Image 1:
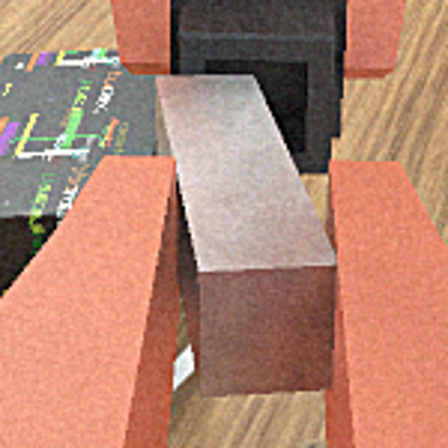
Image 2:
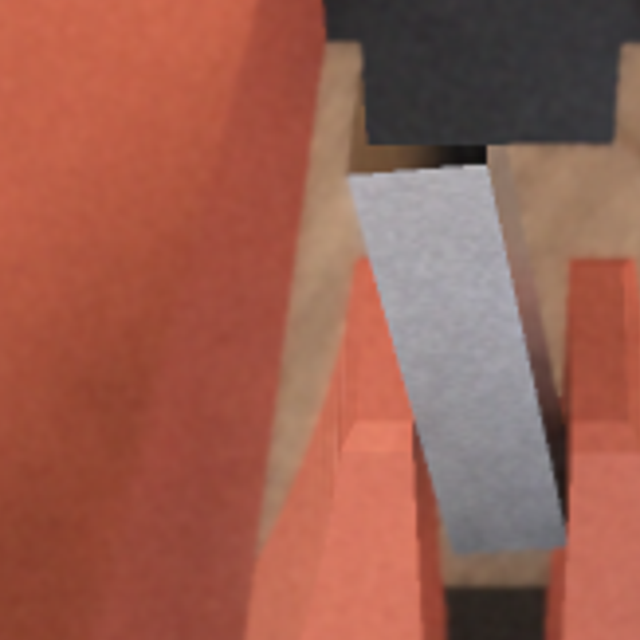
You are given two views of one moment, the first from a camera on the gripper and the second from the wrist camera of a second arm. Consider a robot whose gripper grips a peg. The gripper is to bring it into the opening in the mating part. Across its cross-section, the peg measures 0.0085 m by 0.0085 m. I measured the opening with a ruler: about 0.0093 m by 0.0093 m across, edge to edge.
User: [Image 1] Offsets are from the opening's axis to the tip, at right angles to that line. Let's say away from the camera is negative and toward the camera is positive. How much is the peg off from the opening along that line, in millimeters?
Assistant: +0.6 mm
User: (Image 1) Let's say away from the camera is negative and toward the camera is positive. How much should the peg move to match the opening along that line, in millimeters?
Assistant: -0.6 mm
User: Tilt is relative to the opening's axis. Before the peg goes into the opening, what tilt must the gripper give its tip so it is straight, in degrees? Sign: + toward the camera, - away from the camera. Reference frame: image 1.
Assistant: +7°
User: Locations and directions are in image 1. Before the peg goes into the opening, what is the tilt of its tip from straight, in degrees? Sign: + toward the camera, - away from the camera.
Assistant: -7°
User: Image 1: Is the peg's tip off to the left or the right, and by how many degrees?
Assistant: The left, 8°
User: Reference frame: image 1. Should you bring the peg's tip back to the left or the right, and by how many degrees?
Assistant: The right, 8°
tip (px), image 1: (204, 121)
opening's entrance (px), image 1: (256, 107)
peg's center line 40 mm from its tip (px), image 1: (266, 320)
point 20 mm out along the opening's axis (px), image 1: (252, 211)
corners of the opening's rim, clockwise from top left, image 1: (205, 59), (308, 61), (305, 153), (205, 151)
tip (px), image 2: (420, 115)
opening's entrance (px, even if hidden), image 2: (493, 50)
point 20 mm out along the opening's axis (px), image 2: (493, 234)
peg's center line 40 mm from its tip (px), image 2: (508, 485)
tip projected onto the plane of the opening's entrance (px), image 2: (417, 62)
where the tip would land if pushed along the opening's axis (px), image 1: (207, 97)
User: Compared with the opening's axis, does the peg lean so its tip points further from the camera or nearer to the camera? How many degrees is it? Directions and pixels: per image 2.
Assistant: further, 7°
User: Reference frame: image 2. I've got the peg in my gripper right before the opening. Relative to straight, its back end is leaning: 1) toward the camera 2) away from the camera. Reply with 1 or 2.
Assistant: 1
